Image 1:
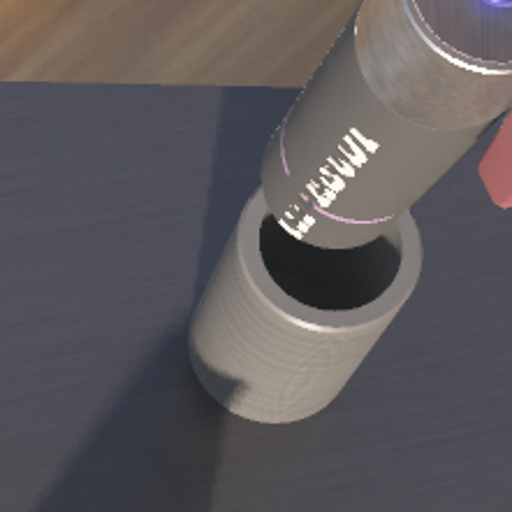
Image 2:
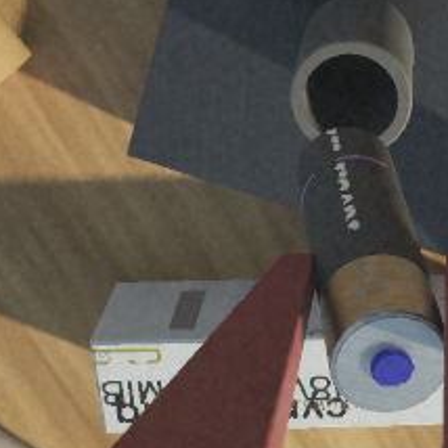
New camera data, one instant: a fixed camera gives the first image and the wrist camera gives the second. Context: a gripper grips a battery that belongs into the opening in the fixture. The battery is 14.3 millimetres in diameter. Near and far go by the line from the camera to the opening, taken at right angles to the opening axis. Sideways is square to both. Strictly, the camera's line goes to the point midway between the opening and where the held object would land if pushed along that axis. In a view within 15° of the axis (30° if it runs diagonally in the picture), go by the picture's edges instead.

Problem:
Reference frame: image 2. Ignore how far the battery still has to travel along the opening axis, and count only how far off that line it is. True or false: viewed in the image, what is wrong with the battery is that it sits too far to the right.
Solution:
True
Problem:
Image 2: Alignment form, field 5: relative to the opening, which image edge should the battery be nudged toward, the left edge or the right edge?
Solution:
Left edge
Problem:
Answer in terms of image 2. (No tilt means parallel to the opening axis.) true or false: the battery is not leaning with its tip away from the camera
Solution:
true
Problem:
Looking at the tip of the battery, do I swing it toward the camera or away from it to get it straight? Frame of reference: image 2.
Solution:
Away
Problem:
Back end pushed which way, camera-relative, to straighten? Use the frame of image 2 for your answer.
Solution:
Toward the camera.
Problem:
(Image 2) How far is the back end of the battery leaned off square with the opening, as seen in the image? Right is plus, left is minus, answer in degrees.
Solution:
9°
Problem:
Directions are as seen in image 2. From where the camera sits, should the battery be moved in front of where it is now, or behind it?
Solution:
in front
